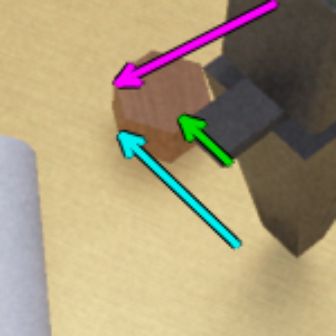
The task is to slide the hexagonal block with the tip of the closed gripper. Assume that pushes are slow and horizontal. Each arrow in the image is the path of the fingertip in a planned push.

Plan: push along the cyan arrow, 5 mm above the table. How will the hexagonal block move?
It slides, and turns clockwise by about 50° (seen from above).
